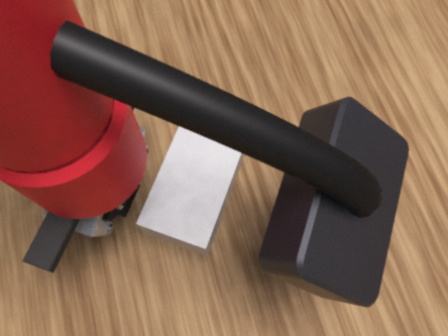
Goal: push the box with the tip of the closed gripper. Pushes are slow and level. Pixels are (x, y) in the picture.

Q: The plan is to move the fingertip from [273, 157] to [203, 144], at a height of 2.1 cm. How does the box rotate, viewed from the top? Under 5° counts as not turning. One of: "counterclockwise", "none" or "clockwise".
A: counterclockwise
